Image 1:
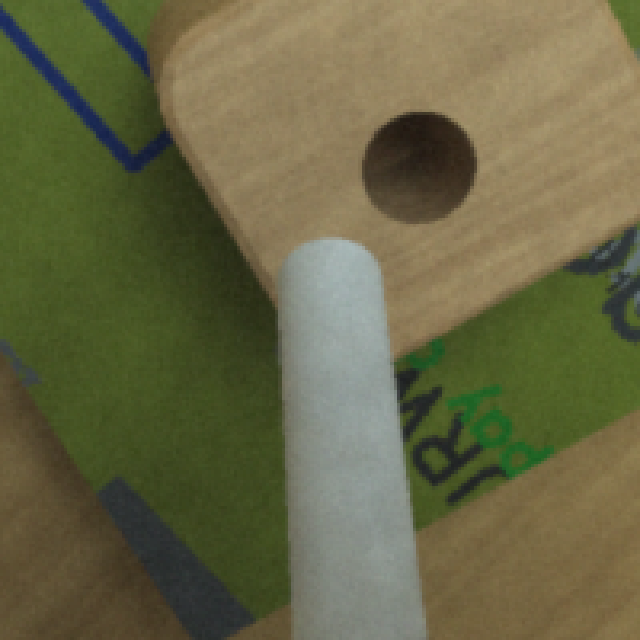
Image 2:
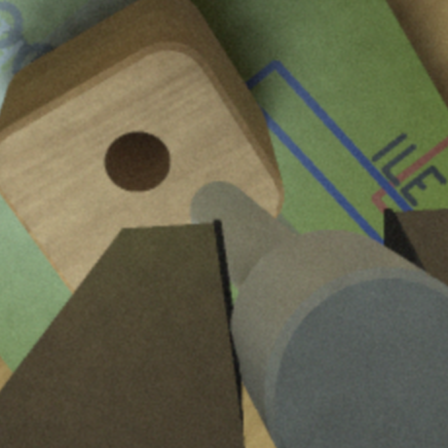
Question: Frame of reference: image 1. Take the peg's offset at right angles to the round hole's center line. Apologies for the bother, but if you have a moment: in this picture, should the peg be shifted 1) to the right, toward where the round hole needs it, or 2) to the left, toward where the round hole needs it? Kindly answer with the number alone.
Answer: 1

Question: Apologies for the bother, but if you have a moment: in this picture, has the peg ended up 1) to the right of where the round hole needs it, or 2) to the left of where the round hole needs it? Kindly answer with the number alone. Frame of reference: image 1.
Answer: 2

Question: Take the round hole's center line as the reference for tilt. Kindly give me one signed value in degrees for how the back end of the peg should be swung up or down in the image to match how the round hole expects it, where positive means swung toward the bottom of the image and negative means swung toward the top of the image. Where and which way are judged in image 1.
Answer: -20°

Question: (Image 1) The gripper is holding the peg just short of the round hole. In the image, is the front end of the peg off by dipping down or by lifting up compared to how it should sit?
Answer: up

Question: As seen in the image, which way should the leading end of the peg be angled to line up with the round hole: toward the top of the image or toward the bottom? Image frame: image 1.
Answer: bottom

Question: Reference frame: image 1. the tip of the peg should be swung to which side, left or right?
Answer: left

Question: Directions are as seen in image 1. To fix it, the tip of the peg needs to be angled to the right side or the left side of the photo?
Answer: It needs to be angled to the left side.

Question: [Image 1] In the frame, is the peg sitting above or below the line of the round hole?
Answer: Below

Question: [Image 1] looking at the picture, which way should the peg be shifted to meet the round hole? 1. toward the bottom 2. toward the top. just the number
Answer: 2

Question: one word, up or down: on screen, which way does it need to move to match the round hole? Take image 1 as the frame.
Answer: up
